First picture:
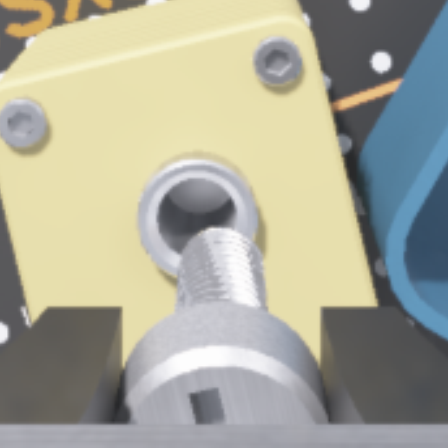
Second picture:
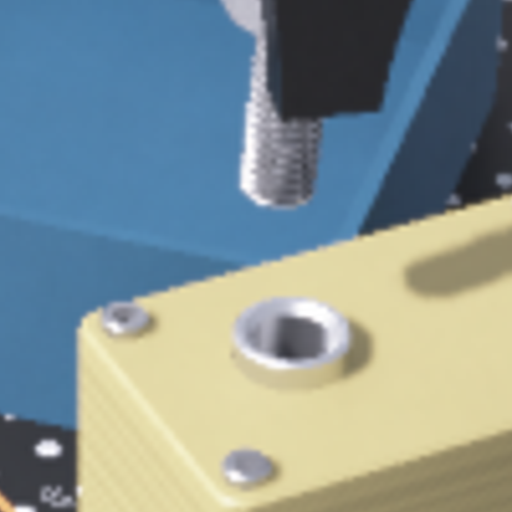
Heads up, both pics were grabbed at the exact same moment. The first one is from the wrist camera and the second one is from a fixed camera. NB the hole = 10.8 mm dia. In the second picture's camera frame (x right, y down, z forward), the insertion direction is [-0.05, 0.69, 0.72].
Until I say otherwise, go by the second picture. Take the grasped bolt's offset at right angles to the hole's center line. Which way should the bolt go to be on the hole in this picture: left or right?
right

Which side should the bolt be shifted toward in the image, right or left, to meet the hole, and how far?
Right, 2.8 mm

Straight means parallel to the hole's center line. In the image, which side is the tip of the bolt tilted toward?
Left

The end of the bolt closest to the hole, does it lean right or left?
It leans left.

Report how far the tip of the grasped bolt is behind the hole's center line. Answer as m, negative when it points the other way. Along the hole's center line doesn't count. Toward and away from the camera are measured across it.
0.0025

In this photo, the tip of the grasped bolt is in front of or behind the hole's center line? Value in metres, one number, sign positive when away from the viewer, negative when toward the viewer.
0.0025

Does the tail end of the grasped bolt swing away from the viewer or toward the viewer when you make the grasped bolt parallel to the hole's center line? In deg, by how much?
Toward, 1°

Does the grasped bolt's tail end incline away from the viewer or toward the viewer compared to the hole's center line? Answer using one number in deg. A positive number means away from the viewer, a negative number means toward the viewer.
1

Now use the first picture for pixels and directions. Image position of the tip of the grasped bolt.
(221, 267)

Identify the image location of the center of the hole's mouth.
(196, 221)

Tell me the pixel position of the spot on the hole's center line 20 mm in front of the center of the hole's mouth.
(193, 283)

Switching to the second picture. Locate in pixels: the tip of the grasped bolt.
(277, 188)

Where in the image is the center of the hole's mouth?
(292, 330)

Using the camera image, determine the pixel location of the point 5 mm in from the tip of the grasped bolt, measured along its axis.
(281, 155)

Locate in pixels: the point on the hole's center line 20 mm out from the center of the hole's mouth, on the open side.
(298, 203)

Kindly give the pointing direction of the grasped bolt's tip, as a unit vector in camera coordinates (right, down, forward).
[-0.12, 0.70, 0.71]

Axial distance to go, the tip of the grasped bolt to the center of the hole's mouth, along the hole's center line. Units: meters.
0.0204 m

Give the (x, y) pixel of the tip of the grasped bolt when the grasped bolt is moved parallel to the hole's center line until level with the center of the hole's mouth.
(272, 317)

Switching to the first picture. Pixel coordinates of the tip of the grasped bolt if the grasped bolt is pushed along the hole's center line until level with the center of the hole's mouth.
(221, 206)

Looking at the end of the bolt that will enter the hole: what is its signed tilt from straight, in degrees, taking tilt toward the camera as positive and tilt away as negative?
4°
